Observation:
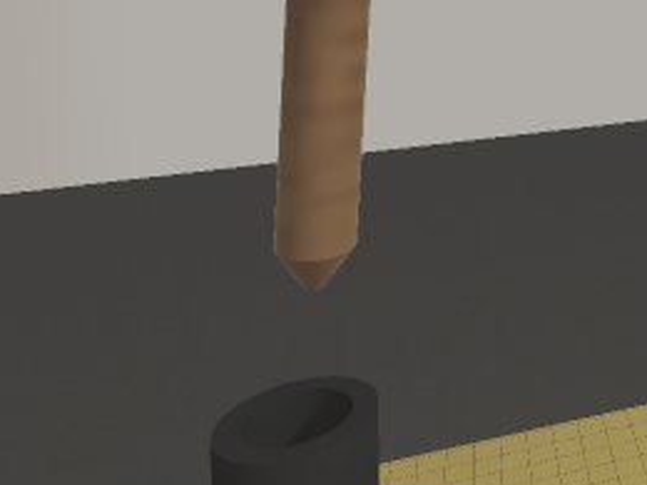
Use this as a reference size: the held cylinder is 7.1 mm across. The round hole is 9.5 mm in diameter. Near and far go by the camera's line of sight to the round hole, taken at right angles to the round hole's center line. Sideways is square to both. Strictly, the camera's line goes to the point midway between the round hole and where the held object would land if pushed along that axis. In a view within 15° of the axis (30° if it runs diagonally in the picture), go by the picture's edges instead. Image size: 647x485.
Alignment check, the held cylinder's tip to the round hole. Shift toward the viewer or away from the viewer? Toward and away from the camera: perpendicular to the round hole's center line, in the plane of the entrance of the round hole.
toward

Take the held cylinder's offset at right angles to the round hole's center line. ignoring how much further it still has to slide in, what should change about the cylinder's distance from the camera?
make it closer

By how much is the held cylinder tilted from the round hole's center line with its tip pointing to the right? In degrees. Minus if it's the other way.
-3

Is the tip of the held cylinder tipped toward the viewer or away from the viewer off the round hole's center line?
away

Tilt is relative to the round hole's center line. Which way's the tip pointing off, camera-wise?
Away from the camera.

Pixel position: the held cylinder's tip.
(313, 287)

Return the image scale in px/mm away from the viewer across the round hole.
5.6

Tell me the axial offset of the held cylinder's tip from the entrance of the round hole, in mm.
12 mm

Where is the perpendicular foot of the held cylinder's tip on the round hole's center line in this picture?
(295, 297)

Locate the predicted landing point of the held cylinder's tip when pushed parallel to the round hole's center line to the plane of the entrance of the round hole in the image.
(315, 403)
